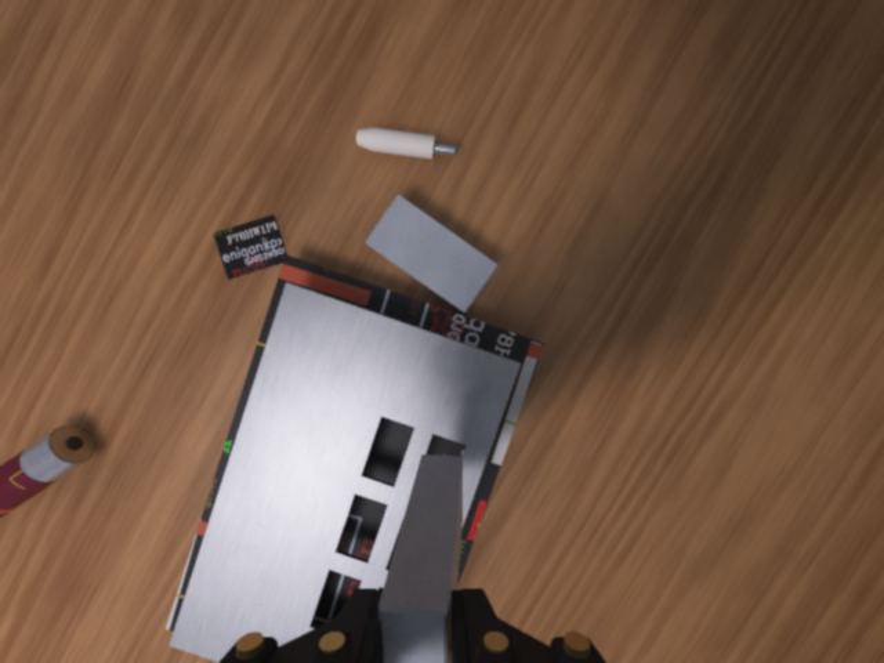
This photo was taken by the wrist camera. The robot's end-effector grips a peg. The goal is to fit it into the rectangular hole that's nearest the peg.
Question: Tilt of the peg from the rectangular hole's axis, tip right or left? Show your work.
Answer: Tip at [442, 488]
50 mm back along its center line: [419, 626]
If it were straight, that would be at [441, 587]
The difference has a component of 20.5 px left
At about 4.34 px/mm, that's 20.5 / 4.34 = 4.7 mm
Its back end leans asin(4.7 / 50) = 5° that way, so its tip points right
Answer: Right
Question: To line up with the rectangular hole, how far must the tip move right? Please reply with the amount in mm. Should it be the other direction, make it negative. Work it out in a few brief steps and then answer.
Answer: Tip at [442, 488], rectangular hole at [438, 469]
Gap along the axis ≈ 29.9 mm
Pushed straight in, it lands at [443, 456]
Its miss has a component of 3.9 px right
Scale that way ≈ 2.29 px/mm
Offset = 3.9 / 2.29 = 1.7 mm
Answer: -1.7
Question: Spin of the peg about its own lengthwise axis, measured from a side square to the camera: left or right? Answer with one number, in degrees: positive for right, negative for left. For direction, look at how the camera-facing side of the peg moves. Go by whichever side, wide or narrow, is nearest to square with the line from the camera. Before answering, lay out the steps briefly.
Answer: Across its tip, its midline runs from [424, 486] to [460, 489]
Square to the camera, that would run from [424, 484] to [460, 491]
So it's rolled about 8° left
Answer: -8
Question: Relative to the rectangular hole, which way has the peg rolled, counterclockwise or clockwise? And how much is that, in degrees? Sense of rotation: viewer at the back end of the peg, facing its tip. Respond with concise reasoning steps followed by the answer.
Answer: Across its tip, its midline runs from [424, 486] to [460, 489]
Matched to the rectangular hole, that would run from [425, 481] to [459, 494]
So it's rolled about 18° counterclockwise
Answer: 18 deg counterclockwise
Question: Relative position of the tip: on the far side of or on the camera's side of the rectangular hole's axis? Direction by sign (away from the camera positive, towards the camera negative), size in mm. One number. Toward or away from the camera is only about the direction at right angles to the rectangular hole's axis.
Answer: -5.6
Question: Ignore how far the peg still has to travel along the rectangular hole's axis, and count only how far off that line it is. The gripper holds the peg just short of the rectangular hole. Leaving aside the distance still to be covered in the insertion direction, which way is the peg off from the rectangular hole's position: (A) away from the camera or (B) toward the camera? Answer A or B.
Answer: B
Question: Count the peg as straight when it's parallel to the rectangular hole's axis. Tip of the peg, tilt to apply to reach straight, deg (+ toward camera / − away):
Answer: -12°
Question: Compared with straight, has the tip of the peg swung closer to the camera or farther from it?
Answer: closer
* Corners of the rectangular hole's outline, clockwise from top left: [432, 433], [466, 445], [445, 505], [411, 493]
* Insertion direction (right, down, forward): [0.01, -0.05, 1.00]
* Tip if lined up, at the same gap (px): [437, 503]
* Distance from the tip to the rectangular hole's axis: 5.9 mm
